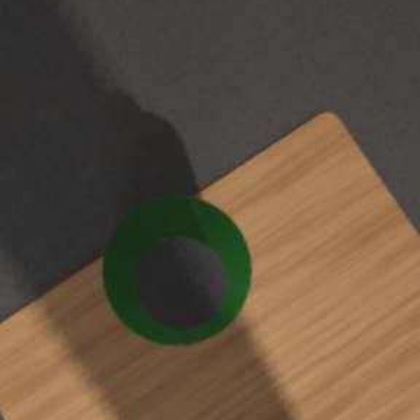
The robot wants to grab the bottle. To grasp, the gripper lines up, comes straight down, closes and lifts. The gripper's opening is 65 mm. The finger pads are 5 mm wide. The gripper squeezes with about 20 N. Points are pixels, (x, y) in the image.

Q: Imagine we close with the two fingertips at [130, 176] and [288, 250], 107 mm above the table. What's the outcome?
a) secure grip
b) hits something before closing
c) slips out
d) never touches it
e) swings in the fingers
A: d
